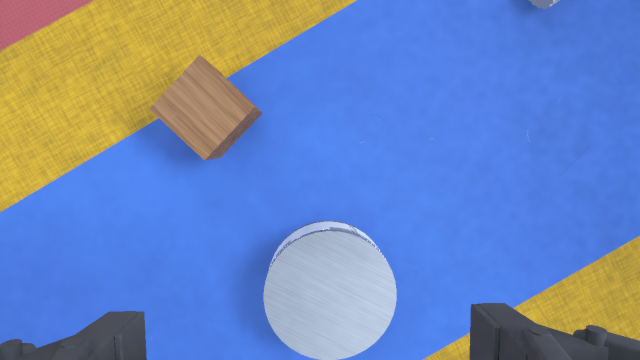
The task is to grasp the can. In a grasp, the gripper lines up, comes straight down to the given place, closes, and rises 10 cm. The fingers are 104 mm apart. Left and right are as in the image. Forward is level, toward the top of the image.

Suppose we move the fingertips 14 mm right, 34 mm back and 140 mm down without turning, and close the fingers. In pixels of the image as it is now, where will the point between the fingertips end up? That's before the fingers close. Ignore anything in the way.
[329, 287]

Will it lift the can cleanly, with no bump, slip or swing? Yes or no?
Yes
